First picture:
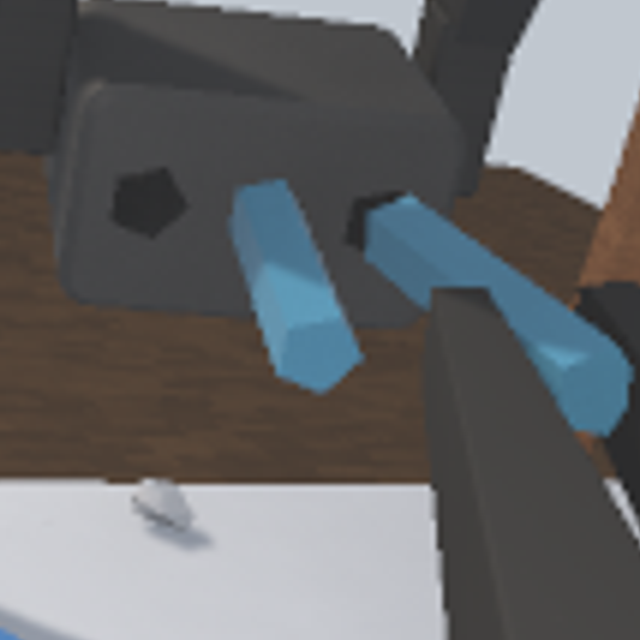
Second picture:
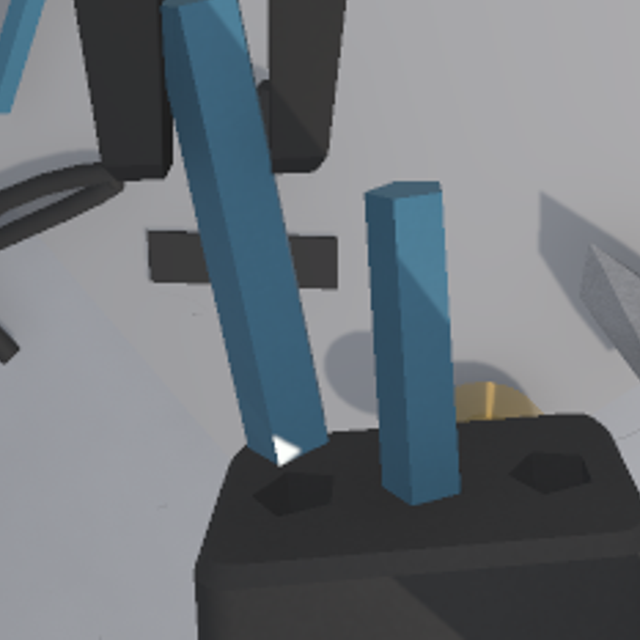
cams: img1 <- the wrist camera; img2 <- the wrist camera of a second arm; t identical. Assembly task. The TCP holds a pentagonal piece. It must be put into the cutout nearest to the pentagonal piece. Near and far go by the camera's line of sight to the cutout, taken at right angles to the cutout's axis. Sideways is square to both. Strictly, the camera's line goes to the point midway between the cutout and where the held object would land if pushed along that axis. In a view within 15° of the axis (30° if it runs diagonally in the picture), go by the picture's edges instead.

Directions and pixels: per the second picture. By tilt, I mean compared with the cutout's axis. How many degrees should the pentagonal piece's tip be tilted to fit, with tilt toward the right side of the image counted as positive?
-8°
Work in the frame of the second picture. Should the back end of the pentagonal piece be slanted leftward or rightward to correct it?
It should be slanted rightward.
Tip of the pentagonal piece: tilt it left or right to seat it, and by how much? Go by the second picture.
Left by 8°
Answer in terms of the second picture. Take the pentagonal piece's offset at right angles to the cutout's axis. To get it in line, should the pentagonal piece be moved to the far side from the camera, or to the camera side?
To the far side from the camera, 3 mm.
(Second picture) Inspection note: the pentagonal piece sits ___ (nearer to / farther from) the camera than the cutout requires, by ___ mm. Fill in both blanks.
Nearer to, 3 mm
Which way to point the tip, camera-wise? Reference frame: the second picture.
Toward the camera.
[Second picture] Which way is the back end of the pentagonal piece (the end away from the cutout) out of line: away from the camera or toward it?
Toward it
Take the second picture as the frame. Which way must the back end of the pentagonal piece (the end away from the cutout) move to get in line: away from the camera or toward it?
Away from the camera
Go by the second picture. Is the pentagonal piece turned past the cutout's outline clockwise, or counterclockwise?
counterclockwise
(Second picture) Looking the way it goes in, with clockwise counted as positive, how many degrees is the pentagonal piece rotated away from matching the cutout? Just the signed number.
-7
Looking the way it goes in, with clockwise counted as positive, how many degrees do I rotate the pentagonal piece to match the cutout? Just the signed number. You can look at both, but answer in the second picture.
+7
